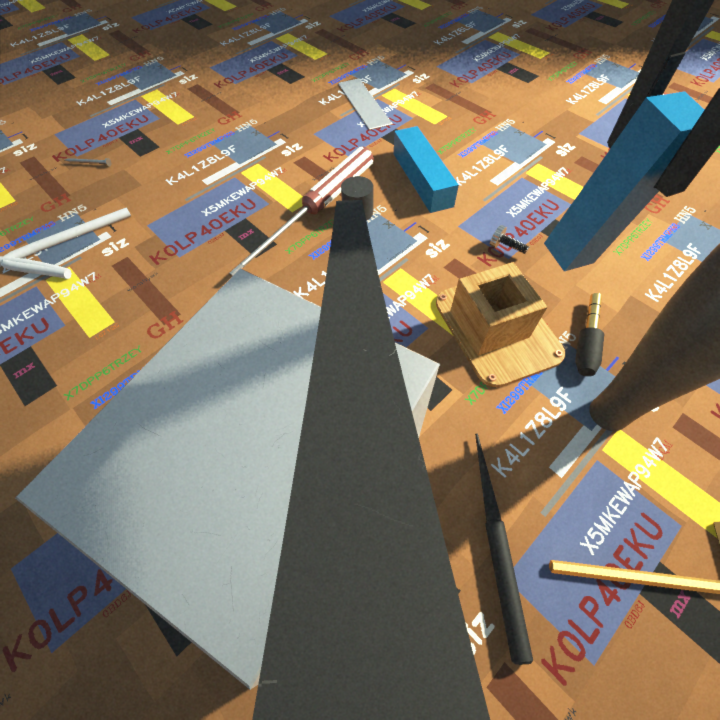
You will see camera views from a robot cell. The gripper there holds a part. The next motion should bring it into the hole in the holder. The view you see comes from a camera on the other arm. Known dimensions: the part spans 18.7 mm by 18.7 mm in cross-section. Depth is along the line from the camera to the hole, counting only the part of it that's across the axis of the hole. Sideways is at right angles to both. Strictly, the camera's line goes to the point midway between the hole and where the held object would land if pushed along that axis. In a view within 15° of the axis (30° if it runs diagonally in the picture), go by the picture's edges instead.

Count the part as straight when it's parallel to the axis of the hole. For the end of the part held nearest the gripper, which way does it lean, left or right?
right
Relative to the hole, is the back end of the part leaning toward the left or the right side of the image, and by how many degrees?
Toward the right side, 8 degrees
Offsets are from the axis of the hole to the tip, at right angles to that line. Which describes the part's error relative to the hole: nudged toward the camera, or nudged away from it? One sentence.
It's nudged away from the camera.
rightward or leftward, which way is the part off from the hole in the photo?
rightward
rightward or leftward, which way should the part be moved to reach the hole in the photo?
leftward
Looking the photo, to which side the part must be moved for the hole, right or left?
Left
